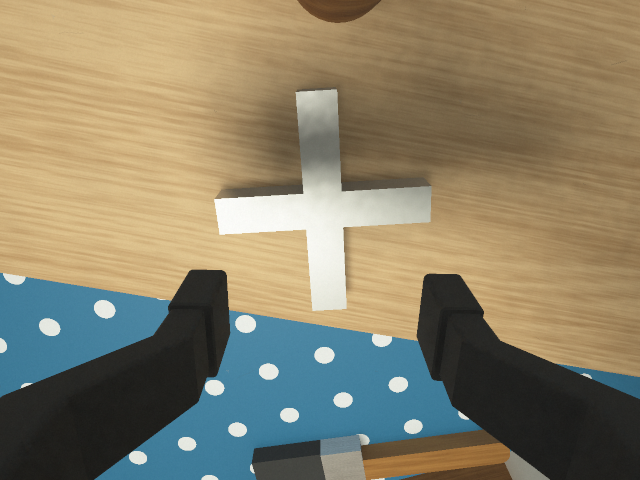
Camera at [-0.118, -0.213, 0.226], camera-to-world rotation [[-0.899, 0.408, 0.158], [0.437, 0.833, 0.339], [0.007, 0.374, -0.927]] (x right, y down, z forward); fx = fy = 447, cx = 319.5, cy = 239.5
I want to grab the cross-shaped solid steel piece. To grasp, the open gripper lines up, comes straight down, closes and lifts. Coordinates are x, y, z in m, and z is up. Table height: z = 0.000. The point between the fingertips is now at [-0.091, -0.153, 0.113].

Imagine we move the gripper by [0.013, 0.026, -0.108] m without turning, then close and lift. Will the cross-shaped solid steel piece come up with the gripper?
Yes

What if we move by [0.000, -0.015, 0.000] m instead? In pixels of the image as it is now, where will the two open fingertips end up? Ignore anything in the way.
[200, 260] and [399, 263]

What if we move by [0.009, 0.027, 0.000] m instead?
[247, 381] and [423, 384]

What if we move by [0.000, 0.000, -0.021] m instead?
[240, 273] and [406, 276]

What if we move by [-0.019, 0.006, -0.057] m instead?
[304, 226] and [440, 229]
